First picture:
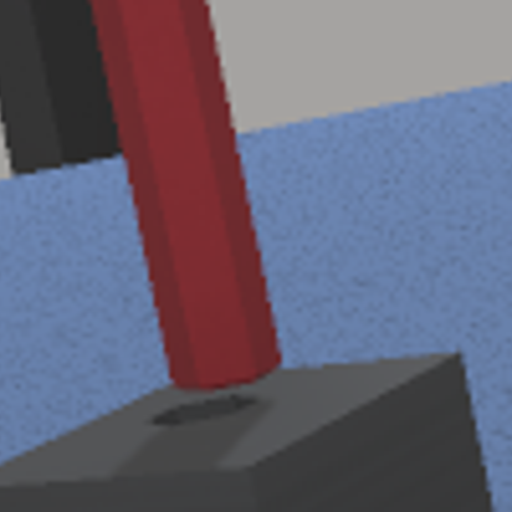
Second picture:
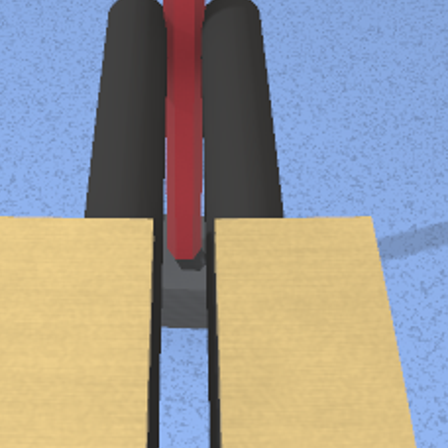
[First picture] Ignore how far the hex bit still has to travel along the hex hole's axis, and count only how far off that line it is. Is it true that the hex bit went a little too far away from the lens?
Yes
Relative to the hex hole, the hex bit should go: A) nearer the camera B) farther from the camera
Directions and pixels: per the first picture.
A
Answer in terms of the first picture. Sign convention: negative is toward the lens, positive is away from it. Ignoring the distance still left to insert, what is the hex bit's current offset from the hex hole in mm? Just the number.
0.8
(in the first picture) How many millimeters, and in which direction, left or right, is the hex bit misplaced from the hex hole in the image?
2.2 mm, right
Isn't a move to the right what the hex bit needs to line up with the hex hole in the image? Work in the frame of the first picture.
No
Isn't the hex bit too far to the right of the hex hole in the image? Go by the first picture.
Yes
